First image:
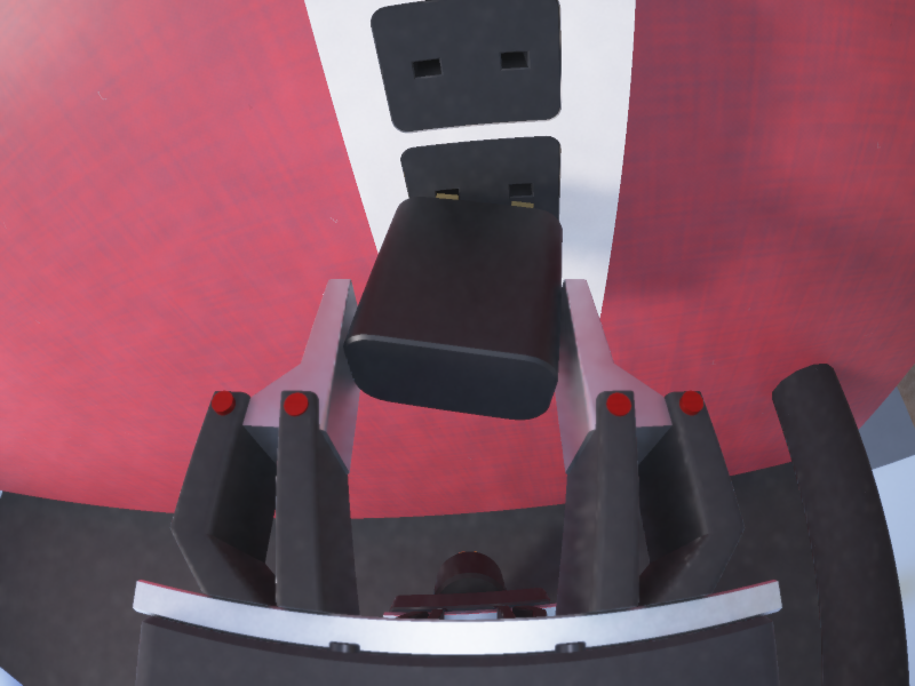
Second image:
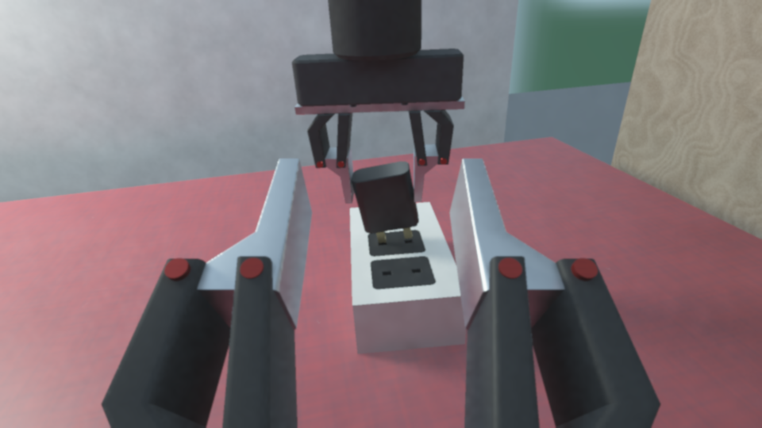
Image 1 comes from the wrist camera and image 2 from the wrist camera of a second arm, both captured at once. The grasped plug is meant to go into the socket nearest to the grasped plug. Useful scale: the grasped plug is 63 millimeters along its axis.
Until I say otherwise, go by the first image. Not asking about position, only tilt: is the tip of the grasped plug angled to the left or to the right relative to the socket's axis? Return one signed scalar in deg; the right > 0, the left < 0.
9
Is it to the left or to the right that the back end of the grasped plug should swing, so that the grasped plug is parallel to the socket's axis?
Right
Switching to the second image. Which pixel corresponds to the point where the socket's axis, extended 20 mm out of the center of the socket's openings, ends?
(394, 221)
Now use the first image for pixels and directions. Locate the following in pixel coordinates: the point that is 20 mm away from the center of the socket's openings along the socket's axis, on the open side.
(487, 235)
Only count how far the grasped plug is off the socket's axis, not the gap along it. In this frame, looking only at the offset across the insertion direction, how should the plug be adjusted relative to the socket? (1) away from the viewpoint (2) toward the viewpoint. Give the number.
2
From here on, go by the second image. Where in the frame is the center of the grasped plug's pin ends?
(395, 239)
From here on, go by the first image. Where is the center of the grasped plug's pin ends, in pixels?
(485, 202)
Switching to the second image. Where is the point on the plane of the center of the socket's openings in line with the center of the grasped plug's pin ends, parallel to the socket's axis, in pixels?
(395, 243)
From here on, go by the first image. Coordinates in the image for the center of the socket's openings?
(484, 193)
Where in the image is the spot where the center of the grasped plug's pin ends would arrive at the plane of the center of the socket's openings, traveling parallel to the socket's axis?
(484, 195)
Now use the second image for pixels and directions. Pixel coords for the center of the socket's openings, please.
(395, 242)
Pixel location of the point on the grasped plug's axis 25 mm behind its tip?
(389, 213)
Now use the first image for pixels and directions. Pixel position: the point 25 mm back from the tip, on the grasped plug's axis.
(473, 259)
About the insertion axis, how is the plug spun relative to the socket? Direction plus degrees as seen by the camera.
CW 7°
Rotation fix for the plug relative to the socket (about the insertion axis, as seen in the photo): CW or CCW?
CCW
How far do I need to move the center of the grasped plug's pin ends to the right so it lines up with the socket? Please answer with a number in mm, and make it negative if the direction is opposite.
0.1
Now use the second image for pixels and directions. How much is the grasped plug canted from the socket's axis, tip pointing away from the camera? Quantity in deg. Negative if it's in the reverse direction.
1
